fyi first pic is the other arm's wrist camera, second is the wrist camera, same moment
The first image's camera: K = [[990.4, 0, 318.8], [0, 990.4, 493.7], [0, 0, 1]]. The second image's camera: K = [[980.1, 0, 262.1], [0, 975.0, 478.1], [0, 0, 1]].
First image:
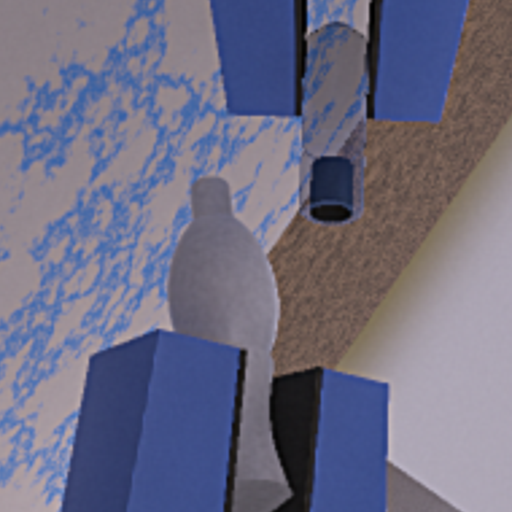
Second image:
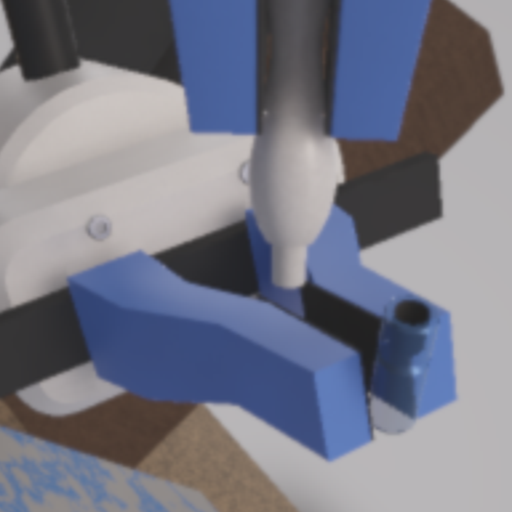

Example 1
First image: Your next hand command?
Swing the held part's tail end 9 deg left and 17 deg away from the camera, pivoting on its leading end. Shift the held part 14 mm right and 11 mm away from the camera. Then slide it straight in.
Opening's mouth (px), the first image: (330, 213)
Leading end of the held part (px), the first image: (210, 190)
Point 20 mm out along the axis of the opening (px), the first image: (325, 372)
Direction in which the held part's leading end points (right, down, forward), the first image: [-0.14, -0.90, 0.42]
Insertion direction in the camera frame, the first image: [0.04, -0.99, 0.15]
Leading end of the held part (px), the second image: (288, 281)
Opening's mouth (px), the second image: (412, 312)
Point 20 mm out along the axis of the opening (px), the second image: (436, 194)
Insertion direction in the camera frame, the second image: [-0.02, 0.59, 0.81]
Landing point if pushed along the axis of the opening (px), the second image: (287, 296)
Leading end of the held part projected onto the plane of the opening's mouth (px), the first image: (211, 165)

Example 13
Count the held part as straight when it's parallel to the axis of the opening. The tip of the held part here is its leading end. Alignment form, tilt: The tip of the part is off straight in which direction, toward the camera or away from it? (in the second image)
The tip is off straight by 19° toward the camera.

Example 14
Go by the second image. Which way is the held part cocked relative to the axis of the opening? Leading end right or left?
Right

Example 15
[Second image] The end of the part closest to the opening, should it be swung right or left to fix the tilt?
It should be swung left.
